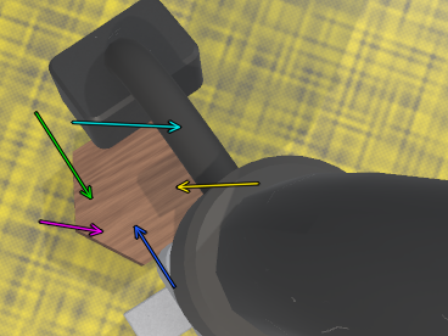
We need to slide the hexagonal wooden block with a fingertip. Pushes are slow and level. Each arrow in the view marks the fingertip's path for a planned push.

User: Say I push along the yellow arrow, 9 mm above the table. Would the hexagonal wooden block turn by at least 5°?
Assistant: No.
